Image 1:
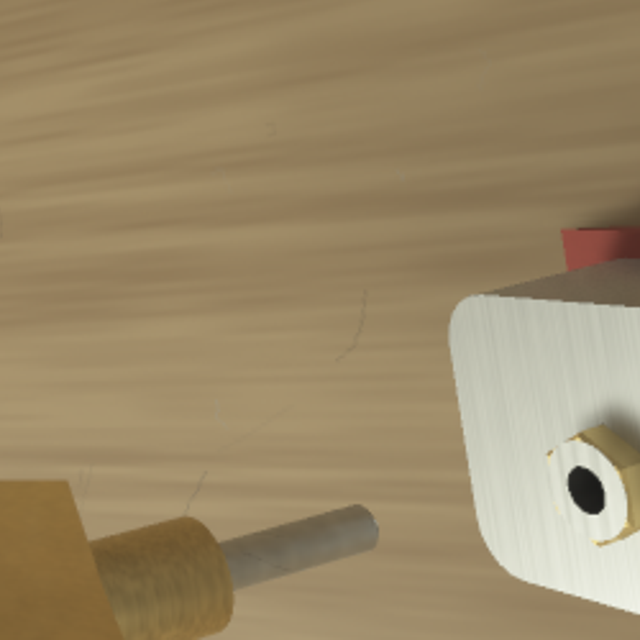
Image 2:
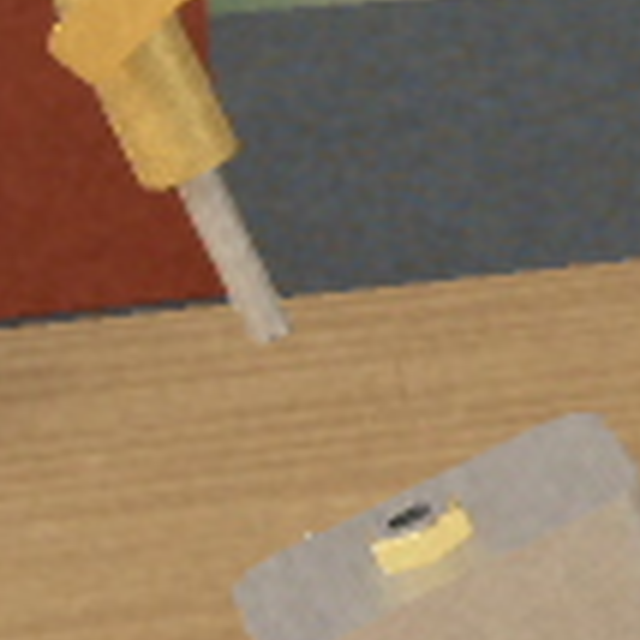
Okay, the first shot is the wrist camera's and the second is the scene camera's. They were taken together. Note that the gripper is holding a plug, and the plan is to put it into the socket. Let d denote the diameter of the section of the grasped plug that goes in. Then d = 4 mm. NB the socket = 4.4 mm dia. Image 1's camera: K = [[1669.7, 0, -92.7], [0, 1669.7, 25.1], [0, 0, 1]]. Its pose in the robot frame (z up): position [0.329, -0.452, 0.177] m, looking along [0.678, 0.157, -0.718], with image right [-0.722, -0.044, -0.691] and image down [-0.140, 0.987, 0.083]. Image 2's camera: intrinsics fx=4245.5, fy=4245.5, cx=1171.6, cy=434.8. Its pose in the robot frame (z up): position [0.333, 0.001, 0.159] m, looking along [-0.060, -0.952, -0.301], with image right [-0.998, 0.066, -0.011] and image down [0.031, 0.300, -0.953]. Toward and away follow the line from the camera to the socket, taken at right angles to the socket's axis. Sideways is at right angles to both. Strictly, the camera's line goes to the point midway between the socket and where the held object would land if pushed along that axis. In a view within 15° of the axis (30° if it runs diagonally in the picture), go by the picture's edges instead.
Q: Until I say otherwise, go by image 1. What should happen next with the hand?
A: Move the plug 3 mm toward the bottom of the picture and 3 mm nearer to the camera. Then guide it straight in.
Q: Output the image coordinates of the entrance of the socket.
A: x=586, y=490
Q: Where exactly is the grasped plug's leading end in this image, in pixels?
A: x=367, y=525
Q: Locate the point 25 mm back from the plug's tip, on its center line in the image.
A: x=127, y=594
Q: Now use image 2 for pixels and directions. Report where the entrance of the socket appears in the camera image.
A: x=409, y=516
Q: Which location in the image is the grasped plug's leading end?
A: x=272, y=335
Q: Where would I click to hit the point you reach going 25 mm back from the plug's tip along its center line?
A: x=157, y=98
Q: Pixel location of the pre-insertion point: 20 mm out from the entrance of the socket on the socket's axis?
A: x=321, y=337
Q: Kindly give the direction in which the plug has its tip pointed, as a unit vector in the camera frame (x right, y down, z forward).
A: [0.35, 0.87, 0.36]
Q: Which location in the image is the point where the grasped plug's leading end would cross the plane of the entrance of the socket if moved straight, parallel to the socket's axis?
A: x=370, y=530
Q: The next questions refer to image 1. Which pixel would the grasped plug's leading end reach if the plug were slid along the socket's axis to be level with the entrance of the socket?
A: x=551, y=467
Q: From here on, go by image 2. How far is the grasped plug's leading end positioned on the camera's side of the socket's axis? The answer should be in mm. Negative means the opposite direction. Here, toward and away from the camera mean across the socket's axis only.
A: -1
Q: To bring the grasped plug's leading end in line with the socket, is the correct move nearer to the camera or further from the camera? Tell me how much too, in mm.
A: Nearer, 1 mm
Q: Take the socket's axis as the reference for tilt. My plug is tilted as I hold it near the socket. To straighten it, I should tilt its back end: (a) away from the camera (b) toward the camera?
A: b
